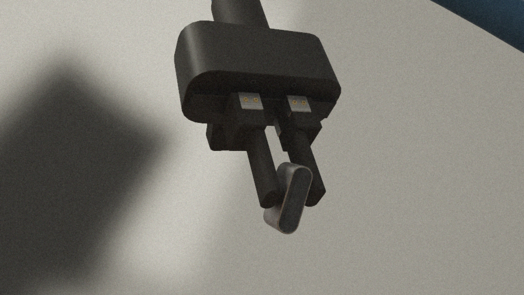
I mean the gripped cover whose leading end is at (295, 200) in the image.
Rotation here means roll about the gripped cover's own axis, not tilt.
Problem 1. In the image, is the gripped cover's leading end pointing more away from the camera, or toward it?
Toward

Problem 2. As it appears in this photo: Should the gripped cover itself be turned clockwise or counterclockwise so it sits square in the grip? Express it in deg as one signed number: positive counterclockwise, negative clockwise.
16

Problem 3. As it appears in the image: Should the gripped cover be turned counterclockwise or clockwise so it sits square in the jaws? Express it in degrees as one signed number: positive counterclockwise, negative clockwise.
16
